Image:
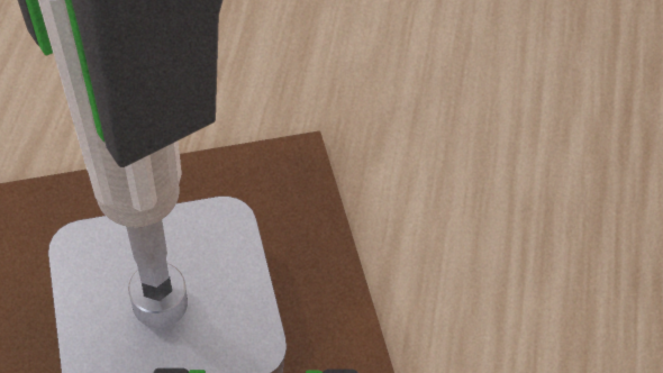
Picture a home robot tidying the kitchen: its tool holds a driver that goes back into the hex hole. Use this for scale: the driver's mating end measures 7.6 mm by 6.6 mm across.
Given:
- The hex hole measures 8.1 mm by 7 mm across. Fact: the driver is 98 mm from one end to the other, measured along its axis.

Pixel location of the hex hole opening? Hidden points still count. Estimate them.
(156, 286)
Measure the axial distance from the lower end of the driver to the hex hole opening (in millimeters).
6.7 mm
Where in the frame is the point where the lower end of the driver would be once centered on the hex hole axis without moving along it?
(154, 273)
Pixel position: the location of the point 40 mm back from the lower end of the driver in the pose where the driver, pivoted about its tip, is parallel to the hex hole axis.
(135, 177)
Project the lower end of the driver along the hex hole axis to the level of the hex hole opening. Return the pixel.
(156, 286)
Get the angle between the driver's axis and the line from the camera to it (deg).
27°
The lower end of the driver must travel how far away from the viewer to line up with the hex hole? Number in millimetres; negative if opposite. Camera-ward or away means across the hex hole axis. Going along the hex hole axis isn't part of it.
0.0
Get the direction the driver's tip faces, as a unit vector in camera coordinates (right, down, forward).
[0.00, 0.46, 0.89]
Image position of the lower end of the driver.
(154, 273)
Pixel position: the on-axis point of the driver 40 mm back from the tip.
(135, 178)
